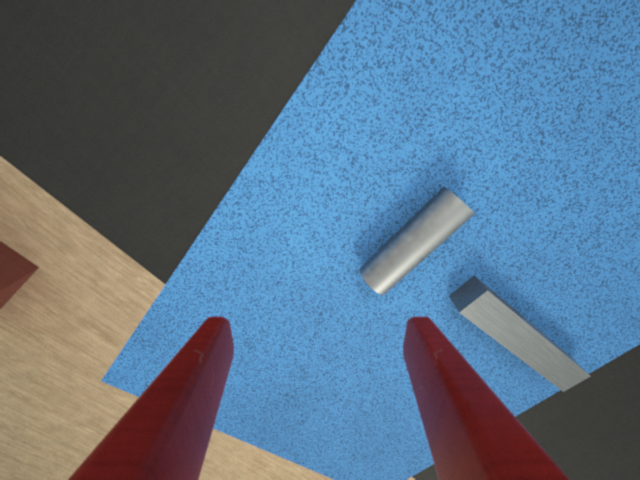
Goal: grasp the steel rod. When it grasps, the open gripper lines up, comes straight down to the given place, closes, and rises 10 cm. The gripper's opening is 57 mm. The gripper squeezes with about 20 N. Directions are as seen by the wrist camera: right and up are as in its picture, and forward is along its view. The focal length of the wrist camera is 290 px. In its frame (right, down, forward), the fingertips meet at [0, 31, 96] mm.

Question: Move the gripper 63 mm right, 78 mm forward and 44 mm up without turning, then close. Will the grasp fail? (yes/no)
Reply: no

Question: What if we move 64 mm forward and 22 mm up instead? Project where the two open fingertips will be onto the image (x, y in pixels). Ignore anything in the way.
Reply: [267, 257] and [370, 257]

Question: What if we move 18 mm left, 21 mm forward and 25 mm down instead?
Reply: [202, 379] and [344, 379]

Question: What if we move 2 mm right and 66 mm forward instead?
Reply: [271, 296] and [373, 296]

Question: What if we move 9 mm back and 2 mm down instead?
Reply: [222, 351] and [413, 350]

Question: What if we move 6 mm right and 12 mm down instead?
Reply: [251, 371] and [424, 371]

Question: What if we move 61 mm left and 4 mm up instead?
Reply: [45, 323] and [218, 323]

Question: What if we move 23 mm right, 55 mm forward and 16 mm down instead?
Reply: [308, 331] and [417, 331]

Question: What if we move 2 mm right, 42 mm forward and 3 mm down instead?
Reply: [263, 311] and [383, 310]
